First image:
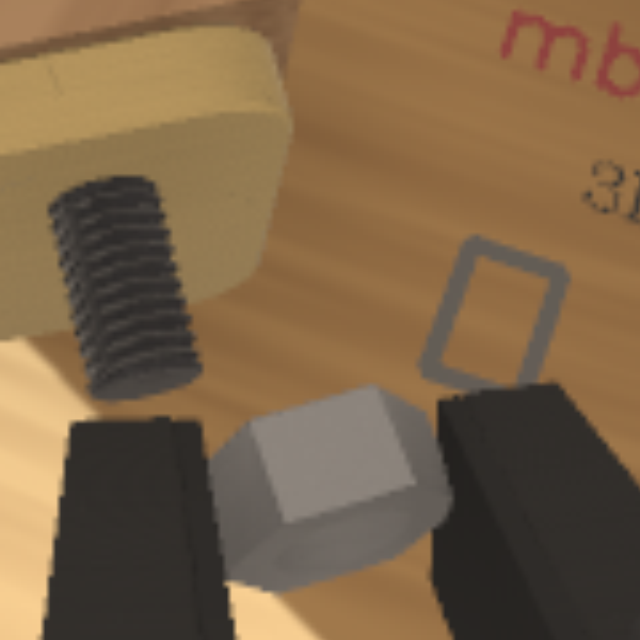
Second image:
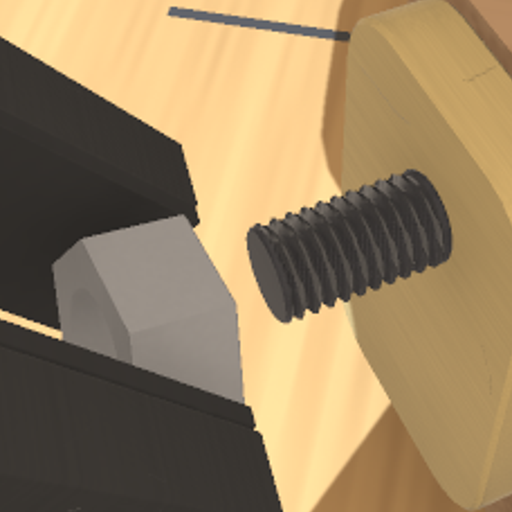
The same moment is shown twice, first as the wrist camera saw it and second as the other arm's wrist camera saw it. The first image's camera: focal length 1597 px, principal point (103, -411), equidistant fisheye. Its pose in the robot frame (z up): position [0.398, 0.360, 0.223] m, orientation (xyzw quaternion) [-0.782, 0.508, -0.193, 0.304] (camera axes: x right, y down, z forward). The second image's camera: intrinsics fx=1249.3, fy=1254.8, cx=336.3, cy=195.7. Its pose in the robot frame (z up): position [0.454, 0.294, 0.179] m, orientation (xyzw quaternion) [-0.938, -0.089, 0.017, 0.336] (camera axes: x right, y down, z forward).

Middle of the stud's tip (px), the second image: (265, 276)
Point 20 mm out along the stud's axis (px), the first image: (194, 575)
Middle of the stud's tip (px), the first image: (147, 385)
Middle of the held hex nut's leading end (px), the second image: (196, 323)
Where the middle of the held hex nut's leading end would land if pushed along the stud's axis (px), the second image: (310, 280)
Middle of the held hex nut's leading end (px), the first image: (306, 444)
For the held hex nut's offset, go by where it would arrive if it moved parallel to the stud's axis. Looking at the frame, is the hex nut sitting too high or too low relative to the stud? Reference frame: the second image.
Too low
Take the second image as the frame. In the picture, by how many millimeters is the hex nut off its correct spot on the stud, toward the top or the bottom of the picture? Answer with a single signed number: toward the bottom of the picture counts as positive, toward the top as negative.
+2.0 mm
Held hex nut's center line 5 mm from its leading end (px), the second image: (147, 337)
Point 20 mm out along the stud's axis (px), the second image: (94, 340)
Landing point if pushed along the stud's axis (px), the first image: (272, 322)
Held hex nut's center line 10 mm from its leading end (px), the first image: (342, 540)
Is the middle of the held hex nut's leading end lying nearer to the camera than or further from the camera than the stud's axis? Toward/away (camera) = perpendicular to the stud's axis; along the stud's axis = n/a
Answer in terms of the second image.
Nearer
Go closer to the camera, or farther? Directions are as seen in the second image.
Farther.
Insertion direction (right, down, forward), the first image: [-0.21, -0.72, 0.66]
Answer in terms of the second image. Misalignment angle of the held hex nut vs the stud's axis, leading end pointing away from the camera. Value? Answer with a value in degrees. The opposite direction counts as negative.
+12
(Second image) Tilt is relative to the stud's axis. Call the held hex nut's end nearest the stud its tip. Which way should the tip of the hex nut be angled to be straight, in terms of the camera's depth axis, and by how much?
Toward the camera, 12°
